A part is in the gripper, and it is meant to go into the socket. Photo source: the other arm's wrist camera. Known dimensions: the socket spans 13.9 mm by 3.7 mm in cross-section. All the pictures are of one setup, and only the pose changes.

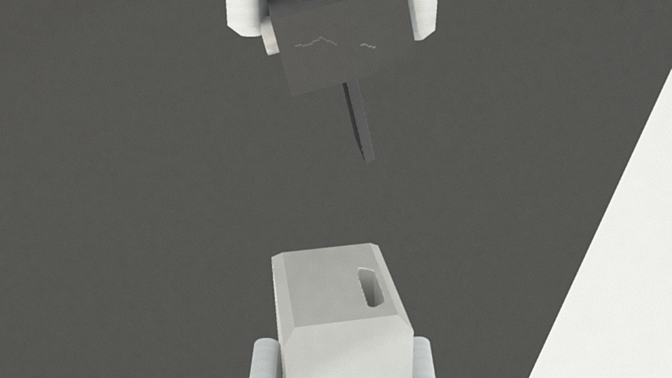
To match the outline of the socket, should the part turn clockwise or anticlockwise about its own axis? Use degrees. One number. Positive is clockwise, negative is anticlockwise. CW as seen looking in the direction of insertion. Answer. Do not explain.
-2
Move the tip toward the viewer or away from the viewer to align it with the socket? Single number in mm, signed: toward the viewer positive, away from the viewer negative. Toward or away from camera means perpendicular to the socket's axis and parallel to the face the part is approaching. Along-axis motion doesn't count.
+5
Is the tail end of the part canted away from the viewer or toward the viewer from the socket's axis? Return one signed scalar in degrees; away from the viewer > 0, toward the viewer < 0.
-2
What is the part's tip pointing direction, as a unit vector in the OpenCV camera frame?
[0.22, 0.86, 0.46]
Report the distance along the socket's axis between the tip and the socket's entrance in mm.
28 mm

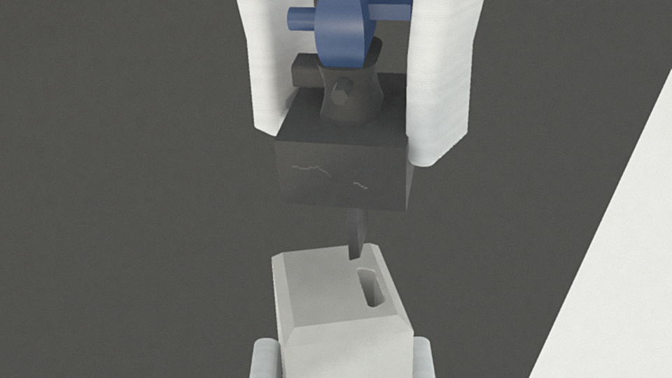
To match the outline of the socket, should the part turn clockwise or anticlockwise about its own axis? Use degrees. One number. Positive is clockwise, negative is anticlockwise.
-21
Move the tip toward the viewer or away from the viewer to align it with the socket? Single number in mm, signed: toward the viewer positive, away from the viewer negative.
+2
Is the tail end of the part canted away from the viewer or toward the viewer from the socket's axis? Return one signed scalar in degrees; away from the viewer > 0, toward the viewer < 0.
-10
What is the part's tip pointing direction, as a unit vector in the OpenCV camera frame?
[0.06, 0.80, 0.60]
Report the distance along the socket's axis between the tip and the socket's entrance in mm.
10 mm

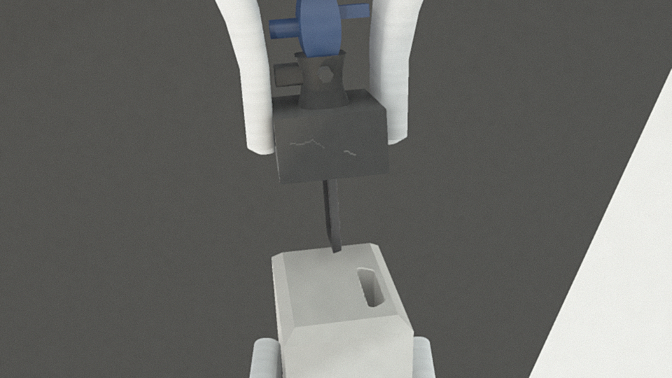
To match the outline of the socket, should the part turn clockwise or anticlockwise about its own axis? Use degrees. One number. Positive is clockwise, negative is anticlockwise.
-1
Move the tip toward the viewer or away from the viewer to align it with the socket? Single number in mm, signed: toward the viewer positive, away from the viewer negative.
+13
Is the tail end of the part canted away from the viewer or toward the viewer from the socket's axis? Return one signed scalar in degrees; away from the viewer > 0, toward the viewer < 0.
+8
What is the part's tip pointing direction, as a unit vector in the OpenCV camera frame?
[0.07, 0.95, 0.31]
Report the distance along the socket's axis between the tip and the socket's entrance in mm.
3 mm

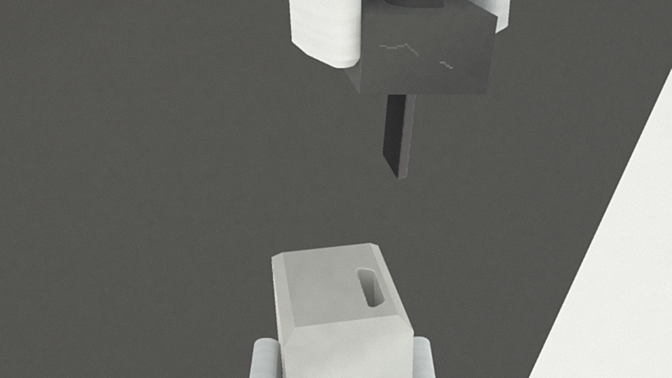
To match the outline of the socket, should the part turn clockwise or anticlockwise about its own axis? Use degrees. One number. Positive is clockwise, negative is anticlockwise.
+1
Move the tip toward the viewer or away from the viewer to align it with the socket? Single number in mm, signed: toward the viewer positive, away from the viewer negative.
+3
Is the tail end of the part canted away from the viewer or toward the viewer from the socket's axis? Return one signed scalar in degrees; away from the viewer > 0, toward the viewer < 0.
+1
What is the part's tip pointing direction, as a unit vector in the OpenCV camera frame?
[-0.05, 0.90, 0.43]
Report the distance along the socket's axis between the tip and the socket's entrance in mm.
25 mm

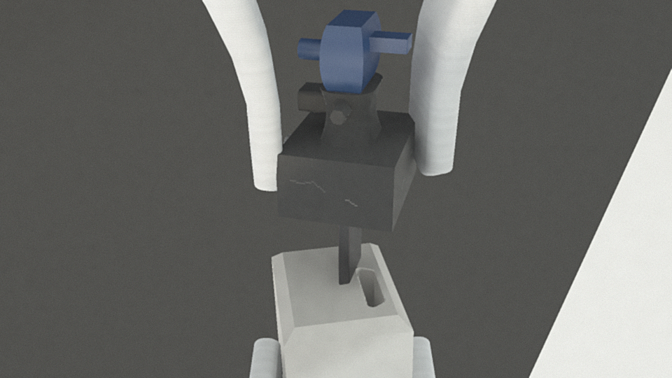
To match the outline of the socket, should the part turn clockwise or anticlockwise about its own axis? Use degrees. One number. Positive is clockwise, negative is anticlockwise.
-25
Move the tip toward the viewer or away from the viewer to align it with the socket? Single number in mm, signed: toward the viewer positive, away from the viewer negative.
+4
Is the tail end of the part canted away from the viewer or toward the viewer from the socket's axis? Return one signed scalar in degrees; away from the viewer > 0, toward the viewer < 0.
-2
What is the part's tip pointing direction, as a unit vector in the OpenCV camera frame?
[0.01, 0.88, 0.47]
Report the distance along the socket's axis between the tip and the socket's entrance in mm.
1 mm

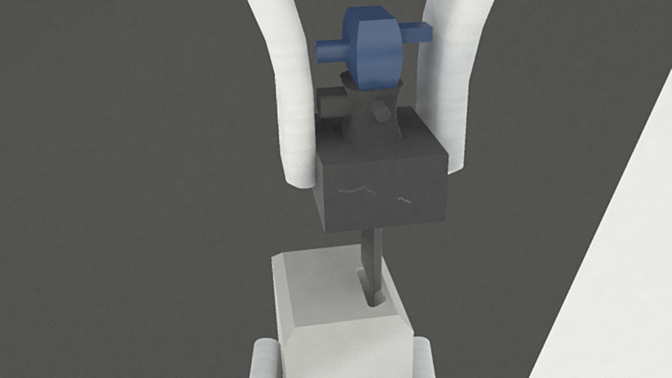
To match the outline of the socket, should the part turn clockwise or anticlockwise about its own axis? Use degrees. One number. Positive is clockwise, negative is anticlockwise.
0
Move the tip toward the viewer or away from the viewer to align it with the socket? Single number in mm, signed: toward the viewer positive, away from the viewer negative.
0
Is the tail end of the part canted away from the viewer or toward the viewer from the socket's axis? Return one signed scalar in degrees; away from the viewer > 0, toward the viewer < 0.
0
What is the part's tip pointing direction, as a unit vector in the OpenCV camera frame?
[0.03, 0.90, 0.44]
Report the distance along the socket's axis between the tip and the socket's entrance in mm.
3 mm
